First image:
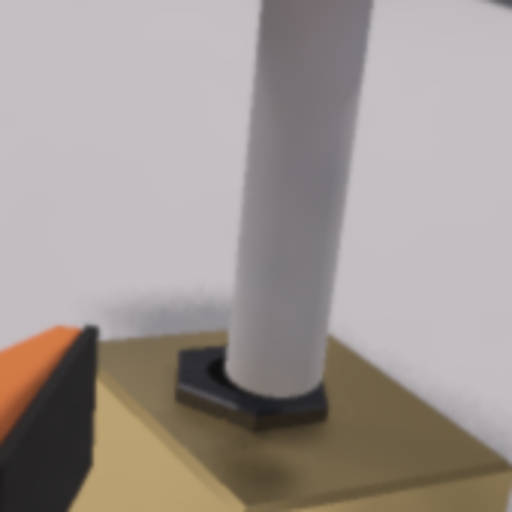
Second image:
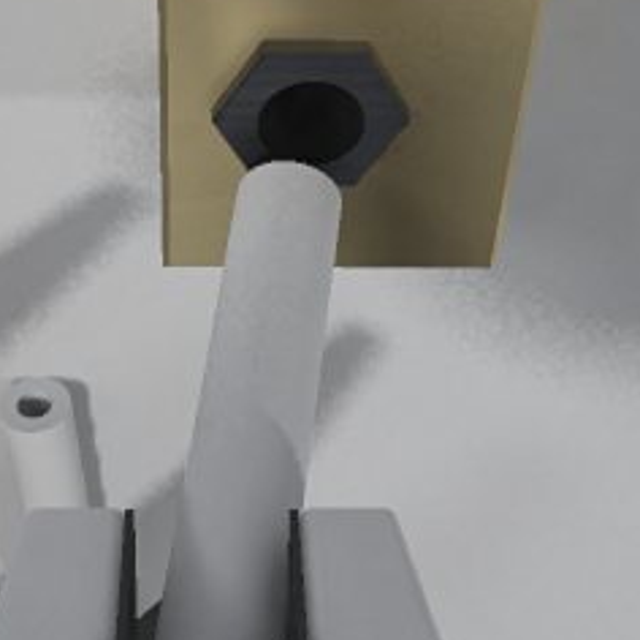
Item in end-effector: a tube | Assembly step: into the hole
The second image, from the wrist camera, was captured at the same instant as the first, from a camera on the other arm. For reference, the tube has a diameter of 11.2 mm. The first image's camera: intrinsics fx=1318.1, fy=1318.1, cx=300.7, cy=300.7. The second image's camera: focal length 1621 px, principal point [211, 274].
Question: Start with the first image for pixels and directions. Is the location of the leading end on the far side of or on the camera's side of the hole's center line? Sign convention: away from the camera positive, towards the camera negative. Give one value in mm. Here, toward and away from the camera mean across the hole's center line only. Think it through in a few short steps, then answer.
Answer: The first image: leading end at [274, 370], hole at [252, 375]
The second image: leading end at [289, 199], hole at [311, 124]
Let g be the gap along the axis, d the offset away from the first image's camera, and s the offset to the right in the first image
s ≈ 2.4 mm
In the first image it looks 1.1 mm out along the axis: 0.91 g + 0.4 d = 1.1
In the second image it looks 7.7 mm out along the axis: 0.64 g - 0.56 d + 0.53 s = 7.7
Solving: g = 4.2 mm, d = -6.7 mm
Answer: -6.7
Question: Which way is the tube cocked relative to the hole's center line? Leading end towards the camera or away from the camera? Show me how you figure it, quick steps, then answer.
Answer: If it were straight, the tube would be seen about 67° from end-on
It's seen about 58° from end-on
Its rear end leans 67 - 58 = 9° towards the camera, so its leading end points away from the camera
Answer: away
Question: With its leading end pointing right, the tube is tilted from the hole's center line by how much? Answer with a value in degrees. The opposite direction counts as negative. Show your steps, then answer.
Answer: Leading end at [274, 370]
30 mm back along its center line: [302, 130]
If it were straight, that would be at [322, 120]
The difference has a component of 18.2 px left
At about 9.36 px/mm, that's 18.2 / 9.36 = 1.9 mm
Its rear end leans asin(1.9 / 30) = 4° that way, so its leading end points right
Answer: 4
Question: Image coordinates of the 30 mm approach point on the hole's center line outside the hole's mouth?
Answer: [296, 139]
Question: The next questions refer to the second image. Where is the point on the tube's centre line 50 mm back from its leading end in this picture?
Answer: [224, 615]
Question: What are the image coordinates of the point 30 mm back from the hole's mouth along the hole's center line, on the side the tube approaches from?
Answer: [325, 332]
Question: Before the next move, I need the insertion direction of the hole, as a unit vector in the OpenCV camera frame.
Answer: [0.00, -0.70, 0.71]
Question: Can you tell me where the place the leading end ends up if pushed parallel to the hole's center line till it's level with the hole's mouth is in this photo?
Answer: [287, 173]
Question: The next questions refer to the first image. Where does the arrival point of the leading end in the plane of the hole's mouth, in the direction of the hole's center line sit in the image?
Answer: [268, 402]
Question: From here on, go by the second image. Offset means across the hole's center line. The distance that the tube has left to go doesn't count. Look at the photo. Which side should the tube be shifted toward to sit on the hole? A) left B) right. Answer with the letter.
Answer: B
